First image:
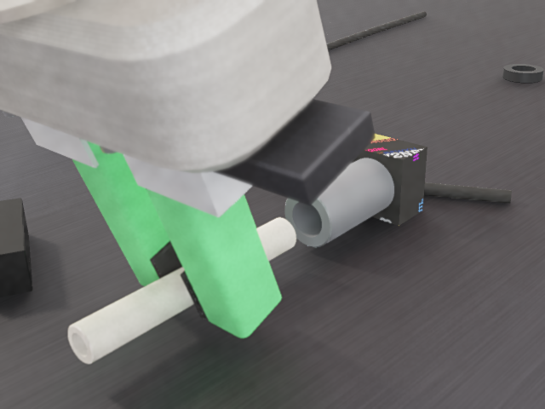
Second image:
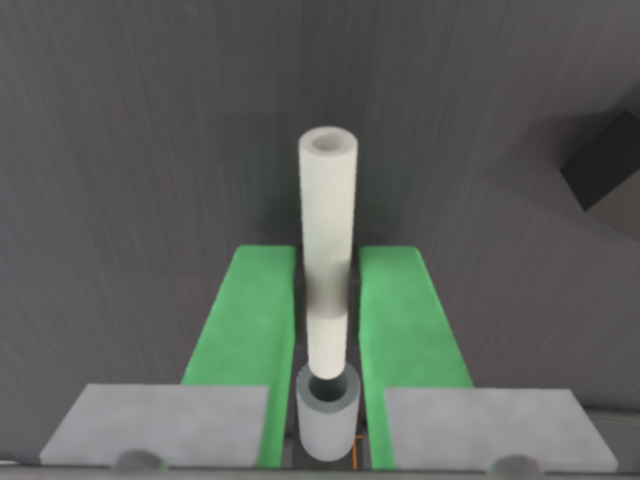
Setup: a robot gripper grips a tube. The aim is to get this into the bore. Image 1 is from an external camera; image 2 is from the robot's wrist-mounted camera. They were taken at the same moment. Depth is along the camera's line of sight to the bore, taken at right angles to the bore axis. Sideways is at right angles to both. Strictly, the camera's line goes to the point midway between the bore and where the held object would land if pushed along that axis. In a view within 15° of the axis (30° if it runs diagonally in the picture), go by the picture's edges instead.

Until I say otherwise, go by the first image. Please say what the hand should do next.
It's lined up and straight, so push it straight in.
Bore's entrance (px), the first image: [306, 219]
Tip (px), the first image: [283, 233]
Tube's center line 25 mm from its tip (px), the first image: [220, 267]
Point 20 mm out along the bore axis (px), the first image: [261, 244]
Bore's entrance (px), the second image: [328, 383]
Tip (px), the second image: [326, 362]
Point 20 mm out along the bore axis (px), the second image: [328, 343]
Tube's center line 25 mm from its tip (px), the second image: [327, 304]
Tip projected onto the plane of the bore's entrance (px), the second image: [326, 383]
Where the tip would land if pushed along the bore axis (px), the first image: [308, 219]
